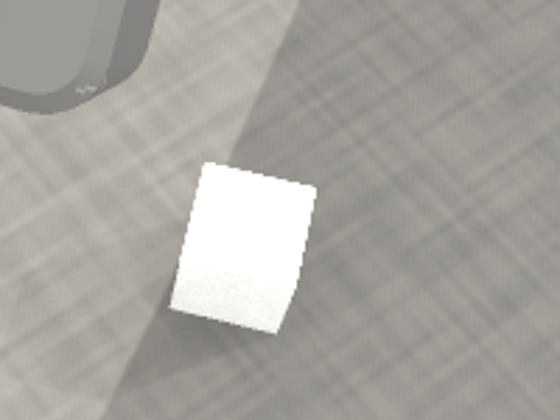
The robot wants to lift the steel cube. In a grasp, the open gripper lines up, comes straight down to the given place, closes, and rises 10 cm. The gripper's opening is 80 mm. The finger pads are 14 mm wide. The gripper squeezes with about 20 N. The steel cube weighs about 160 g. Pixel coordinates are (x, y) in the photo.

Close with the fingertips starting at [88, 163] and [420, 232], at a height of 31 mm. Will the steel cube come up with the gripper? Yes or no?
No
